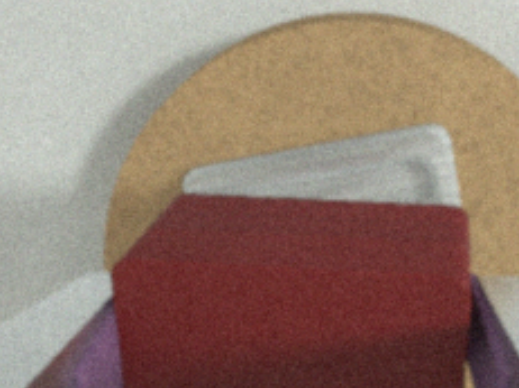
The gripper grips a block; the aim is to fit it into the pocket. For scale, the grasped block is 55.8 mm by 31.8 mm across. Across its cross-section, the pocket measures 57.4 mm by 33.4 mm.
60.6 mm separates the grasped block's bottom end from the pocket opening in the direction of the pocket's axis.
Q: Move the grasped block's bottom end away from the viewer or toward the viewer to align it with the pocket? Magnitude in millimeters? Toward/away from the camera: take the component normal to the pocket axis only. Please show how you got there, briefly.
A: Leading end at (318, 277), pocket at (328, 243)
Gap along the axis ≈ 60.6 mm
Pushed straight in, it lands at (328, 189)
Its miss has a component of 53.9 px toward the viewer
Scale that way ≈ 3.74 px/mm
Offset = 53.9 / 3.74 = 14.4 mm
=> Away, 14.4 mm

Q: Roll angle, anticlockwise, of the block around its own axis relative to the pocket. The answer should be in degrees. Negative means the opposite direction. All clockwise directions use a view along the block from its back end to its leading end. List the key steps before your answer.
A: Across its leading end, its midline runs from (178, 269) to (463, 284)
Matched to the pocket, that would run from (183, 295) to (461, 257)
So it's rolled about 11° clockwise
=> -11
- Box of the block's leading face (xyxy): [173, 194, 468, 356]
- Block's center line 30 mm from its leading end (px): (291, 351)
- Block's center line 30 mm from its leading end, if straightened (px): (311, 345)
